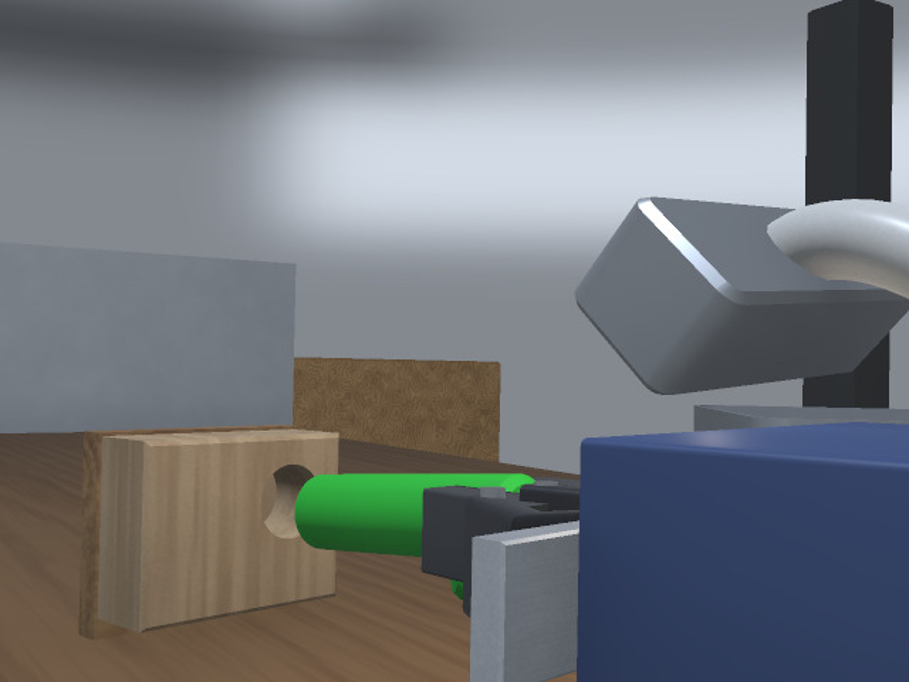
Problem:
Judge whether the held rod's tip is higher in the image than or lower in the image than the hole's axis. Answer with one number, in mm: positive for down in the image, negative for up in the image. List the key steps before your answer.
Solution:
Leading end at [319, 511], hole at [291, 501]
Gap along the axis ≈ 12.4 mm
Pushed straight in, it lands at [289, 506]
Its miss has a component of 5.1 px down in the image
Scale that way ≈ 3.88 px/mm
Offset = 5.1 / 3.88 = 1.3 mm
So: 1.3
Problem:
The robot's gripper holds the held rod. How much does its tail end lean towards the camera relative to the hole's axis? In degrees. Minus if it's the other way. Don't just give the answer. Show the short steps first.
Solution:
Leading end at [319, 511]
30 mm back along its center line: [398, 514]
If it were straight, that would be at [402, 525]
The difference has a component of 4.7 px closer to the camera
At about 3.05 px/mm, that's 4.7 / 3.05 = 1.5 mm
Its tail end leans asin(1.5 / 30) = 3° that way, so its leading end points farther from the camera
So: 3
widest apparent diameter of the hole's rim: 75 px
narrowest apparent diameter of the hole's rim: 58 px
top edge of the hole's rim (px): [298, 464]
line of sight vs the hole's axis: 39°
